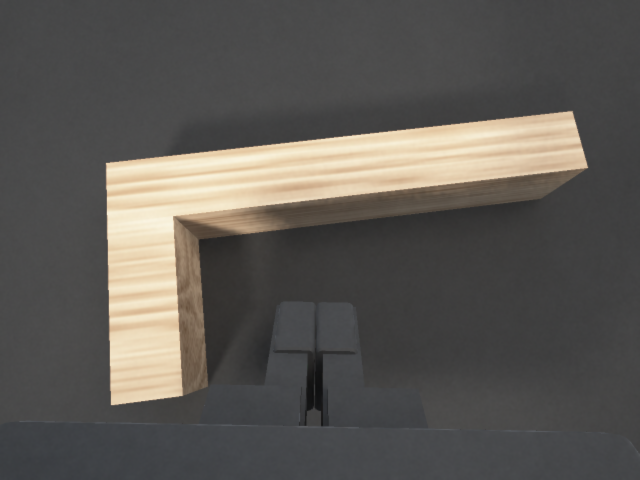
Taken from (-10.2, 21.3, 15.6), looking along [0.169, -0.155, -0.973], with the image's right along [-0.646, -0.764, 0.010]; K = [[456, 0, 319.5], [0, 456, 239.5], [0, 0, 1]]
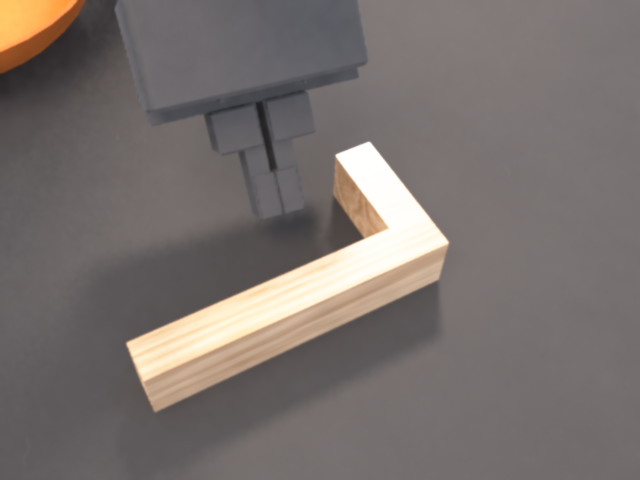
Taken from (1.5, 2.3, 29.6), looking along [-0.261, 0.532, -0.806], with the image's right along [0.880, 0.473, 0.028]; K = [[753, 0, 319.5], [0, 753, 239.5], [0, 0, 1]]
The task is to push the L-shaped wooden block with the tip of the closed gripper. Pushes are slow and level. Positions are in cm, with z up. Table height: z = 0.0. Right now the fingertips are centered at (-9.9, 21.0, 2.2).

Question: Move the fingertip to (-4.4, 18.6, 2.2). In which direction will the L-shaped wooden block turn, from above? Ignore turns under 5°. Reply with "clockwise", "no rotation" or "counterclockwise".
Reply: clockwise
